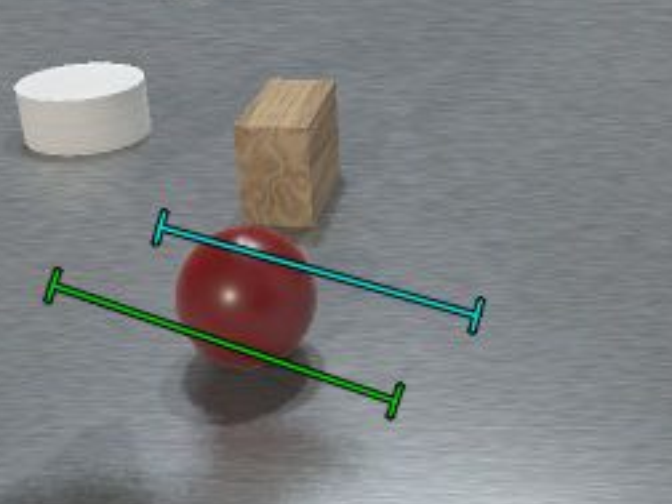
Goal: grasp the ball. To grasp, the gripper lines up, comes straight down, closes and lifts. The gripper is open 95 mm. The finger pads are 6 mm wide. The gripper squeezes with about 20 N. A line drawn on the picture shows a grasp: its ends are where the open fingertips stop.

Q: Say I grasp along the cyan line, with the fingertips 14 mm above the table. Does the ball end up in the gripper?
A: No
